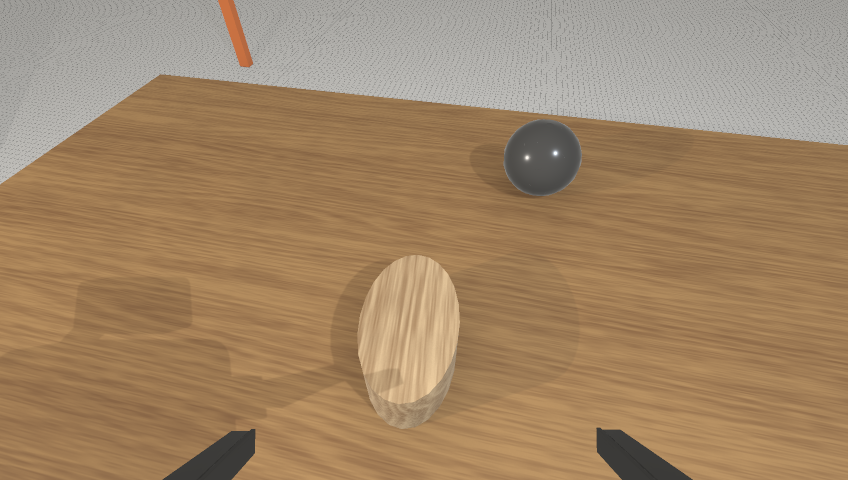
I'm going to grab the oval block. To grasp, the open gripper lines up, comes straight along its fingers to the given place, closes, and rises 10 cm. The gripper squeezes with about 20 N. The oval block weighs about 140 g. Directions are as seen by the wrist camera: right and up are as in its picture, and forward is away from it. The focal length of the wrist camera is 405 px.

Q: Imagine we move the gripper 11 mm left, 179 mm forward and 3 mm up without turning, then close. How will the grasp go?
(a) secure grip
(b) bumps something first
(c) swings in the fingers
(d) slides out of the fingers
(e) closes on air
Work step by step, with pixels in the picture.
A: Open fingertips: [342, 315] and [477, 314]
Their height above the table: 17 mm
Way in: clear.
The fingers overlap it by 35 mm from their tips.
Width at the pads: 65 mm
Once gripped, the pads press on it head-on.
Weight: about 140 g
Center of mass: [410, 334]
The pads can hold that.
Answer: a
